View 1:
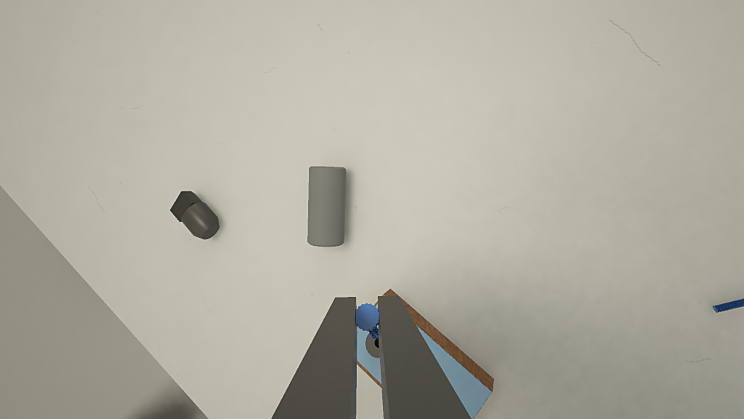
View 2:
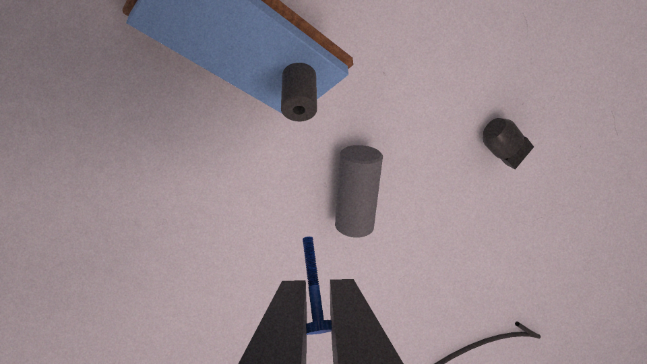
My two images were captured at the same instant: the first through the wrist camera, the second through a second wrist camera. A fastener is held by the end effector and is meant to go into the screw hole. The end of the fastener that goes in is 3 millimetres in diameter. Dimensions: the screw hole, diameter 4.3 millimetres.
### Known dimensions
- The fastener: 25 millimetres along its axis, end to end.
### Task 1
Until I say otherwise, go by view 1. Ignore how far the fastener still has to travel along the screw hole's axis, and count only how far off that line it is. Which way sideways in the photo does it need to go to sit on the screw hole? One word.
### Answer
right
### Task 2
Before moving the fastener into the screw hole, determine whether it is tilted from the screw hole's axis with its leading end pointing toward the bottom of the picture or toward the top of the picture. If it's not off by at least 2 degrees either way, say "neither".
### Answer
down
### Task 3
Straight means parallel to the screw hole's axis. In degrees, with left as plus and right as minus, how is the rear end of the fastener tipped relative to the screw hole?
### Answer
+7°
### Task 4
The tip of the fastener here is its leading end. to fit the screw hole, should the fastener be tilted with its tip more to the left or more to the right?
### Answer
left
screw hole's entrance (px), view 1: (379, 342)
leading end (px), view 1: (375, 334)
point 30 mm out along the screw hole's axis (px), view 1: (381, 338)
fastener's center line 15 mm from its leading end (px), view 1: (370, 324)
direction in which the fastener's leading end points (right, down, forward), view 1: [0.10, 0.50, 0.86]
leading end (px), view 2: (307, 238)
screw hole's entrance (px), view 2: (299, 110)
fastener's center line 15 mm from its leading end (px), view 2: (314, 292)
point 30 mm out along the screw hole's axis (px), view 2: (298, 184)
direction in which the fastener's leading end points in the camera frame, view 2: [-0.14, -0.89, 0.44]
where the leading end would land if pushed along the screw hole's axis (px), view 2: (306, 110)
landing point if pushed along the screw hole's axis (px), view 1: (373, 342)
